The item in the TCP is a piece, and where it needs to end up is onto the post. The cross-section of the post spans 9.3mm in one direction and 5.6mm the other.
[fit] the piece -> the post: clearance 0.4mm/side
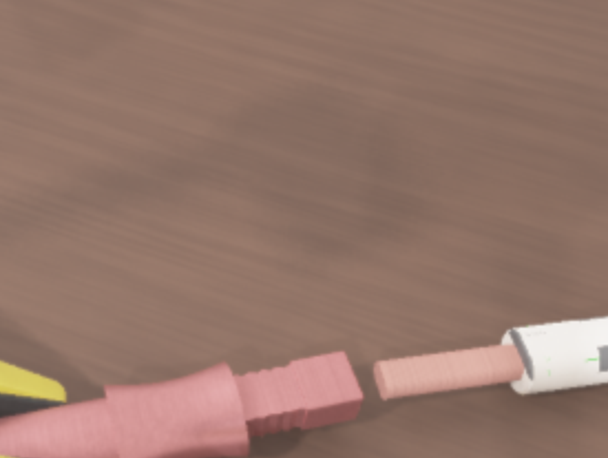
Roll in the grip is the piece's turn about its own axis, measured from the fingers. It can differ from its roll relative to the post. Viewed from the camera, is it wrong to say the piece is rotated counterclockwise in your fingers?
Yes
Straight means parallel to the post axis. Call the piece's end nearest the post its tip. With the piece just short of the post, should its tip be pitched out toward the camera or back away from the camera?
Out toward the camera
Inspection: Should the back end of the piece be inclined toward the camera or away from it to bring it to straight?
The back end should be inclined 4° away from the camera.
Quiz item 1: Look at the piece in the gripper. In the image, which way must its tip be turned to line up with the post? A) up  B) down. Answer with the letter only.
B
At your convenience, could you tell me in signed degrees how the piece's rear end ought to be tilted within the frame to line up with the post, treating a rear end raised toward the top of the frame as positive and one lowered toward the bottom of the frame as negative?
+4°
